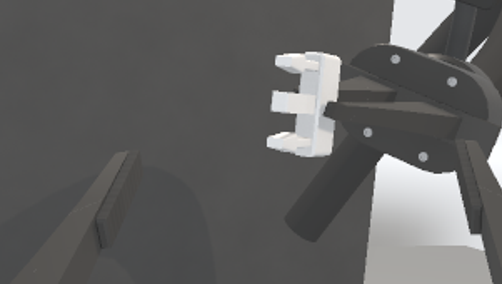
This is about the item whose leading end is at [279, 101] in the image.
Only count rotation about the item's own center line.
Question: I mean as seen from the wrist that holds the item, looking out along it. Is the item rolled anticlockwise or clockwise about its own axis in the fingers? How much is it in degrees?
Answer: Clockwise, 16°

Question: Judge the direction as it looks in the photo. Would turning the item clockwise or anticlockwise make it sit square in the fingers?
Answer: Clockwise
